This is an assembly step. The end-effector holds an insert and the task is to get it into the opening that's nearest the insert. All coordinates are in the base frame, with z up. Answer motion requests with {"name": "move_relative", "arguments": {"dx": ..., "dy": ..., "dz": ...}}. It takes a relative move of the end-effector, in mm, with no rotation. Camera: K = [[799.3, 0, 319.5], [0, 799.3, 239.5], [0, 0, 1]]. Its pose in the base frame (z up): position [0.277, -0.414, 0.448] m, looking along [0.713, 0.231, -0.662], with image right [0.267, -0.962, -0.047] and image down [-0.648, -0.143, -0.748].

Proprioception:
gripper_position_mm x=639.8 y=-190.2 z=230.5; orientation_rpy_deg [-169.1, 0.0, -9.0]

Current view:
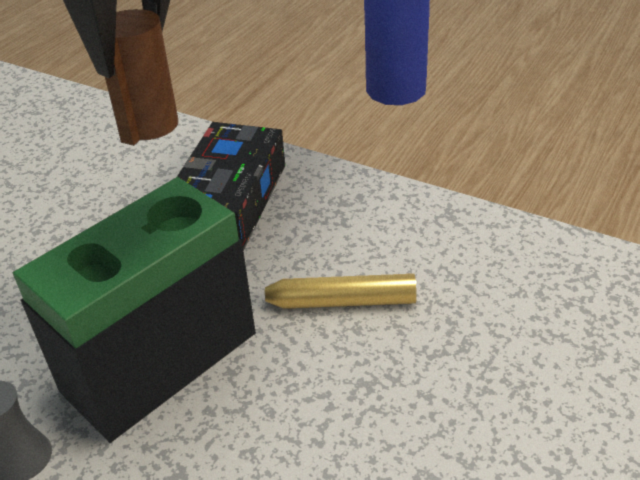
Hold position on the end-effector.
{"name": "move_relative", "arguments": {"dx": 0.0, "dy": 0.0, "dz": 0.0}}
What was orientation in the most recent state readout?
[-169.1, 0.0, -9.0]
